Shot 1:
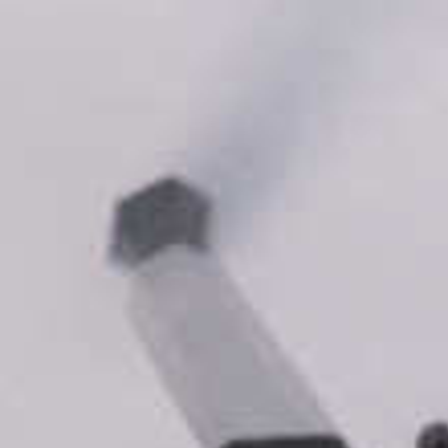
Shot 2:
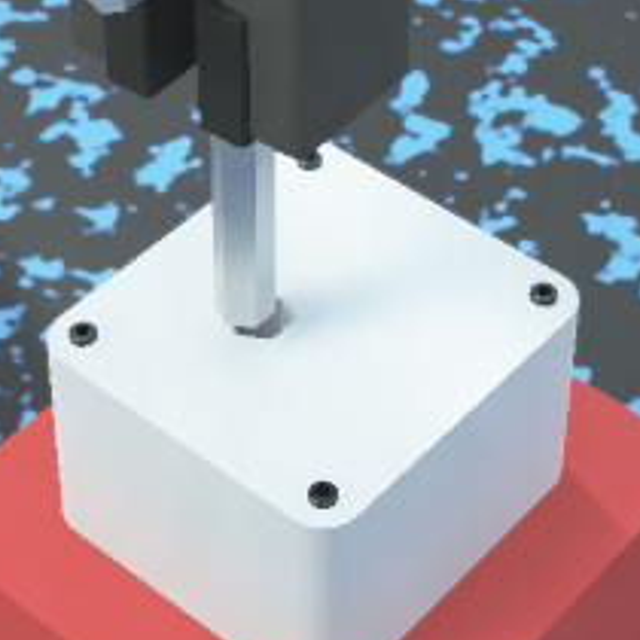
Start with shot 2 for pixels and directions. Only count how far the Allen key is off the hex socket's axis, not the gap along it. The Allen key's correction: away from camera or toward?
Away from the camera.

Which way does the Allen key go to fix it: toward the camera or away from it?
Away from the camera, 2.9 mm.

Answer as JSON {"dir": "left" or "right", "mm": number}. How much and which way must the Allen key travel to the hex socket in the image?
{"dir": "right", "mm": 2.2}
